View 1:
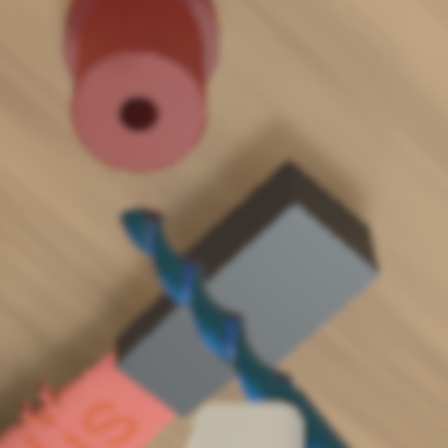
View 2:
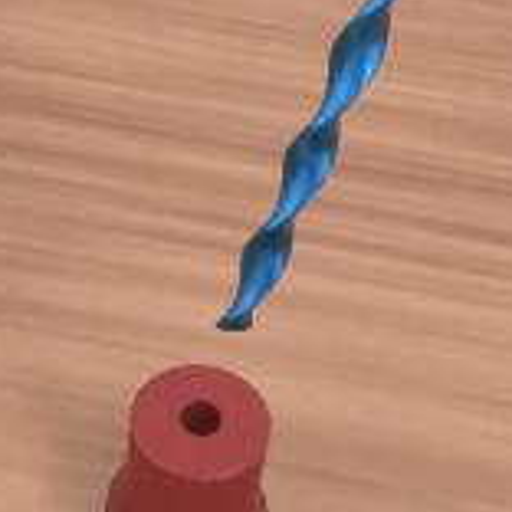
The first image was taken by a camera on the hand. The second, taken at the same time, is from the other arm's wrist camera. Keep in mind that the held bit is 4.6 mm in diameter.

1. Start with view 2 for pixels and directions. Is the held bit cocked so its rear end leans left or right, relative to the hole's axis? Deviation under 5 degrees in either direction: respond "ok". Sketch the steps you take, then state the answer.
Leading end at (233, 325)
30 mm back along its center line: (349, 70)
If it were straight, that would be at (271, 102)
The difference has a component of 73.4 px right
At about 11.58 px/mm, that's 73.4 / 11.58 = 6.3 mm
Its rear end leans asin(6.3 / 30) = 12° that way, so its leading end points left
So: Right
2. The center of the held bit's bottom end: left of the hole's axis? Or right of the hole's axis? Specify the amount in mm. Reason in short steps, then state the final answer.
Leading end at (233, 325), hole at (201, 418)
Gap along the axis ≈ 19.2 mm
Pushed straight in, it lands at (215, 434)
Its miss has a component of 16.5 px right
Scale that way ≈ 8.99 px/mm
Offset = 16.5 / 8.99 = 1.8 mm
So: Right, 1.8 mm
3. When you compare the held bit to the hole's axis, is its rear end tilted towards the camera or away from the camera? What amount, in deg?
Away, 15 degrees
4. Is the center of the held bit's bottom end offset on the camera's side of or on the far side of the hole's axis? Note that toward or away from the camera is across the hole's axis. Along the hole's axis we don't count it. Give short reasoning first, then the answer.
View 2: leading end at (233, 325), hole at (201, 418)
View 1: leading end at (138, 215), hole at (138, 114)
Let g be the gap along the axis, d the offset away from view 2's camera, and s the offset to the right in view 2
s ≈ 1.8 mm
In view 2 it looks 9.8 mm out along the axis: 0.59 g + 0.81 d - 0.01 s = 9.8
In view 1 it looks 10.9 mm out along the axis: 0.45 g - 0.68 d + 0.58 s = 10.9
Solving: g = 19.1 mm, d = -1.8 mm
So: Camera's side
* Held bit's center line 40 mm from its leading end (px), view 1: (285, 408)
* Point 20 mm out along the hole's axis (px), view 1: (136, 198)
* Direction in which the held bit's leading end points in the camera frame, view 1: [-0.43, -0.25, 0.87]
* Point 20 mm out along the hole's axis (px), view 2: (218, 303)
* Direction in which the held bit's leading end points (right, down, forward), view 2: [-0.28, 0.76, 0.58]
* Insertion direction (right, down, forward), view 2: [-0.03, 0.64, 0.77]
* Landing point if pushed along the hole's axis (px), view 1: (140, 134)
